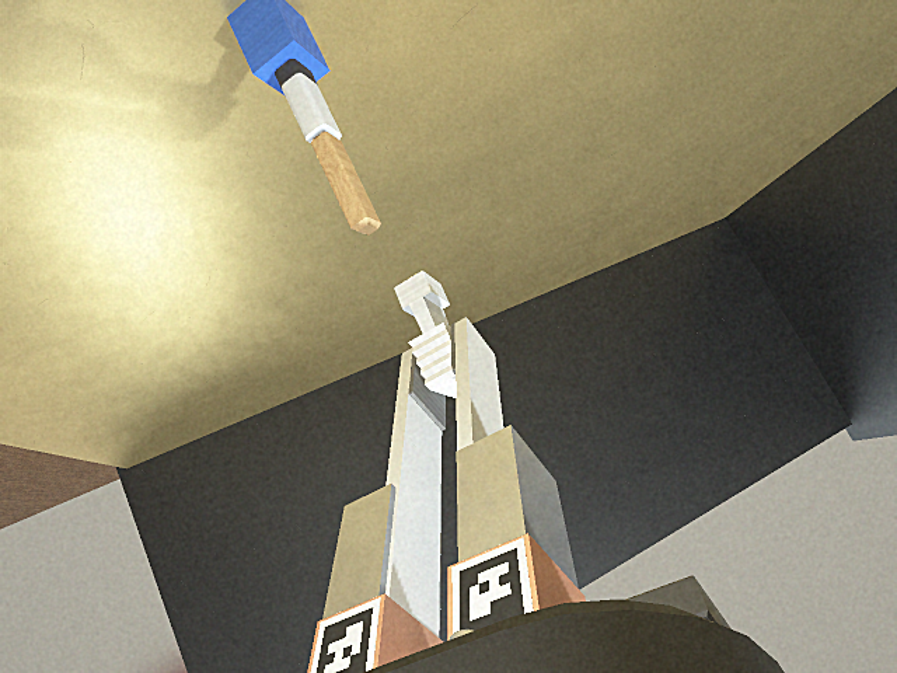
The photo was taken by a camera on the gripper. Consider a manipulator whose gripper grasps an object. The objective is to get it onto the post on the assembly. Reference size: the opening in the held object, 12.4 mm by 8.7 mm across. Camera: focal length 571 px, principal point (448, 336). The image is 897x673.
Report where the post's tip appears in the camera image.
(368, 229)
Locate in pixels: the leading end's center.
(417, 285)
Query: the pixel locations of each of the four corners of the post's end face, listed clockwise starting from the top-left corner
(356, 231), (367, 223), (379, 228), (368, 235)
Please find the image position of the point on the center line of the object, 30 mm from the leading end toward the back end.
(449, 361)
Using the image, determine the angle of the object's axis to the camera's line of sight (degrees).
62.2 degrees
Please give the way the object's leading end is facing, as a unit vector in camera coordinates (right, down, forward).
[-0.37, -0.85, 0.37]
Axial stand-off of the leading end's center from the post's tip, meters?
0.0277 m
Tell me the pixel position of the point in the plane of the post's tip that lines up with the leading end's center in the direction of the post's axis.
(384, 218)
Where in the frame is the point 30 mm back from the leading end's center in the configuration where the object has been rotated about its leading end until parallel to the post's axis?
(455, 363)
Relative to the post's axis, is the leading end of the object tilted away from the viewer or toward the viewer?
Away
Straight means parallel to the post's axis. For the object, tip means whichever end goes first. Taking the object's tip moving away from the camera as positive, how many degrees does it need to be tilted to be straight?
-11.2°
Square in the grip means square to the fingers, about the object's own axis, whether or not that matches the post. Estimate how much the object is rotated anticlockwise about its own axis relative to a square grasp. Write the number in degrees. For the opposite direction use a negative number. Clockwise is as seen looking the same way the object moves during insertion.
-2.6
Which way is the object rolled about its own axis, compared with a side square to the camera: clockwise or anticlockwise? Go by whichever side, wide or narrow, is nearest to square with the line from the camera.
Anticlockwise
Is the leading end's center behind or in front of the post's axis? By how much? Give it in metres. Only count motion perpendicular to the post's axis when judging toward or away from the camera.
In front, 0.0031 m
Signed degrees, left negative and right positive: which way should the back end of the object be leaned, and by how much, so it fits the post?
+3.0°
